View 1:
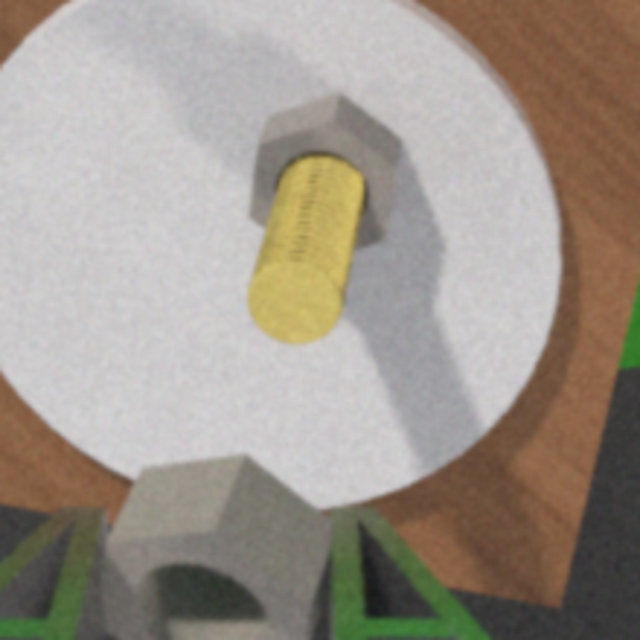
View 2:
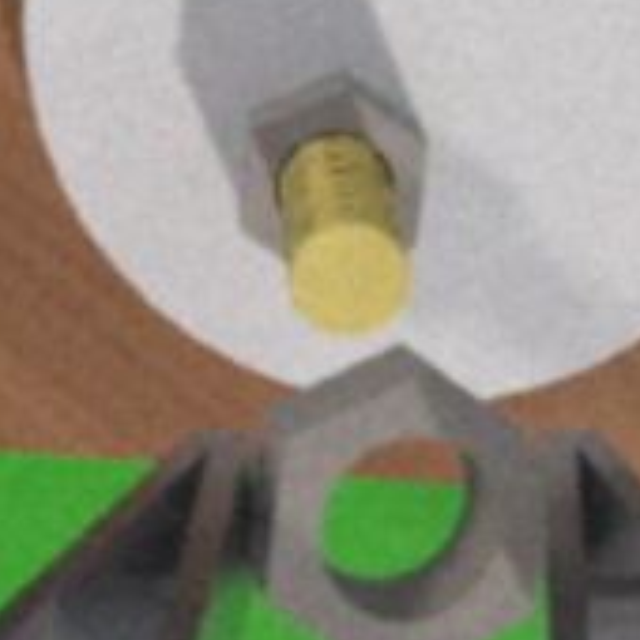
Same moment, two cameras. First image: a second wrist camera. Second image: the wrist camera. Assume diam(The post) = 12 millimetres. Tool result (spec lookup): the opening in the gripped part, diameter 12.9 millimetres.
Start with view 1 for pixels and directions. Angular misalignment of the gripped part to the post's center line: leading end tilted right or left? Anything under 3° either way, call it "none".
right
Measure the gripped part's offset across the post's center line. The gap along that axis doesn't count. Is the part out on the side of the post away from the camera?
No
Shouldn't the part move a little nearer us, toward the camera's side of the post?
No
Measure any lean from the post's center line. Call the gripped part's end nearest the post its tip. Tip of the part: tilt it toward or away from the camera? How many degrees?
Away, 10°
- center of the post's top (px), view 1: [294, 304]
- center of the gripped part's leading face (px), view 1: [234, 534]
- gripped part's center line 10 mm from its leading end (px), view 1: [202, 613]
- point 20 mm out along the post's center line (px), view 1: [271, 396]
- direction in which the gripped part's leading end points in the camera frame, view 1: [0.26, -0.50, 0.83]
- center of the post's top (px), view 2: [349, 280]
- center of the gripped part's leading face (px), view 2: [381, 490]
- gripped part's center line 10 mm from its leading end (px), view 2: [410, 529]
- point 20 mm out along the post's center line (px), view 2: [360, 356]
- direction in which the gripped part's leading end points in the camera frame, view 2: [-0.26, 0.00, 0.97]
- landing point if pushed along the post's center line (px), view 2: [349, 289]
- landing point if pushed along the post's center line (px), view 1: [293, 298]
